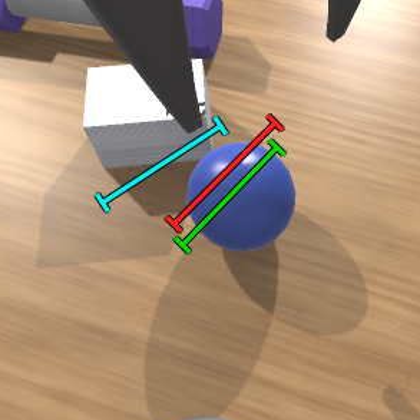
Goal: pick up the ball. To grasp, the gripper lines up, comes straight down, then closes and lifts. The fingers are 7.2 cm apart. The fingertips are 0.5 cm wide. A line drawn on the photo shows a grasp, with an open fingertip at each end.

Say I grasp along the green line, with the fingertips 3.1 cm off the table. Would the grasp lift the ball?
Yes
